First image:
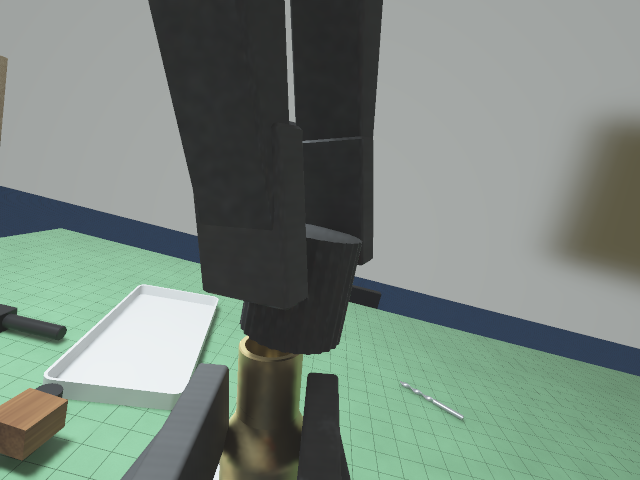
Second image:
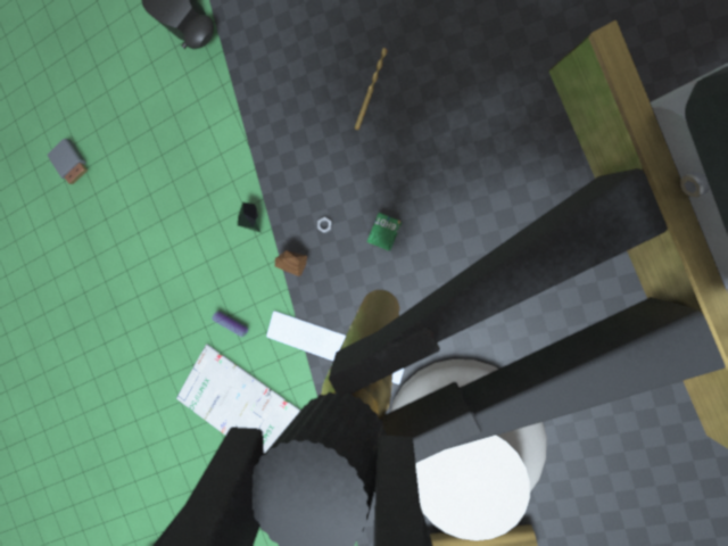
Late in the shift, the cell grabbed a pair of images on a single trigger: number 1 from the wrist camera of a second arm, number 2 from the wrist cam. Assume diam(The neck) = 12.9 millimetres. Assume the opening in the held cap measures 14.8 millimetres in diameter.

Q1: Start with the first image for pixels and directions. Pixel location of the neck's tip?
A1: (271, 343)
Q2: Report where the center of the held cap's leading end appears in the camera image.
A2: (290, 328)
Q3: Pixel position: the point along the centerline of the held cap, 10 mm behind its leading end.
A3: (300, 279)
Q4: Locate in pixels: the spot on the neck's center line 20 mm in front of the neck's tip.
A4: (277, 245)
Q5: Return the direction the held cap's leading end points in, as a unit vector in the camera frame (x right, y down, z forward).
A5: [-0.20, 0.97, 0.15]
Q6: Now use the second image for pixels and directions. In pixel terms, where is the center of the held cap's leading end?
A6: (339, 438)
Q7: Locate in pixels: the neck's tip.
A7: (342, 443)
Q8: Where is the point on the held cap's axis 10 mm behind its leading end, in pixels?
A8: (324, 466)
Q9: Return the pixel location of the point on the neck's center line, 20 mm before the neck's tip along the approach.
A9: (321, 517)
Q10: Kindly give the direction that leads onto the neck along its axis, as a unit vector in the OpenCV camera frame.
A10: [0.12, -0.18, 0.98]
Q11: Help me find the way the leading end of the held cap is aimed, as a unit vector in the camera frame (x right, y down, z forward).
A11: [0.20, -0.08, 0.98]
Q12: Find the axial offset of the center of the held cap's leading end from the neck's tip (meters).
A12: 0.0045
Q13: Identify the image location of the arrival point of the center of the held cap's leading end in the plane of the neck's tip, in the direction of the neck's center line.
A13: (343, 425)
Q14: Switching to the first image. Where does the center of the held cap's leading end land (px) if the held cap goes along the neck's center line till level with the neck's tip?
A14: (289, 350)
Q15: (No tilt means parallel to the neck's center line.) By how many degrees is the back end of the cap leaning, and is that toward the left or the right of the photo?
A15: 7°, toward the right.
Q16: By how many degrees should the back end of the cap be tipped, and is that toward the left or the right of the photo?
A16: 7°, toward the left.
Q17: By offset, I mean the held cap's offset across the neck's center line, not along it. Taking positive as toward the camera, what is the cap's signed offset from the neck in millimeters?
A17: +2.6 mm
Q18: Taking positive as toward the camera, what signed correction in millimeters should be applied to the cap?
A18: -2.6 mm
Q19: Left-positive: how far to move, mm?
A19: 3.5 mm
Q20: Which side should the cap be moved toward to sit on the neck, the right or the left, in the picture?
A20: left
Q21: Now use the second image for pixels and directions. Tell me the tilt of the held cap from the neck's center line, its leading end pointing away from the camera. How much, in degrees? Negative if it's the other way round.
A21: 4
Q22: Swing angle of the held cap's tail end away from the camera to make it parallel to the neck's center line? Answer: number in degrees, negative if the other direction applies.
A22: 4
